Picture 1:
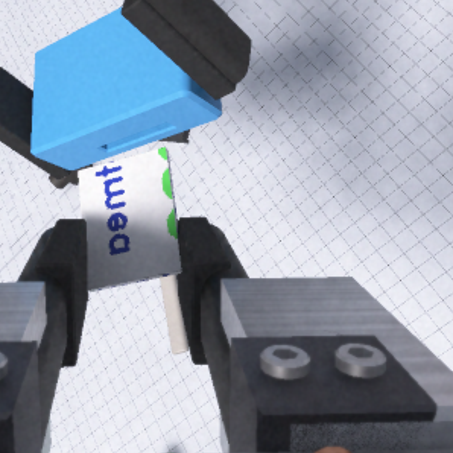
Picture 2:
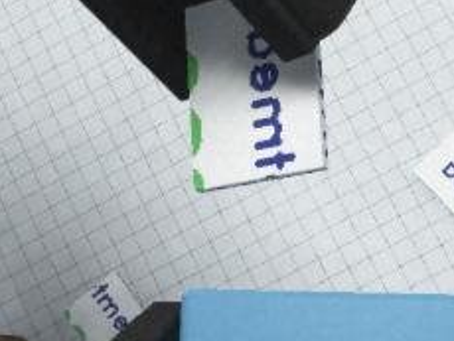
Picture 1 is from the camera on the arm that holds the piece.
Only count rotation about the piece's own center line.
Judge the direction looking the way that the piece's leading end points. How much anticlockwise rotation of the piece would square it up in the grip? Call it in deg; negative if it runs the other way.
-22
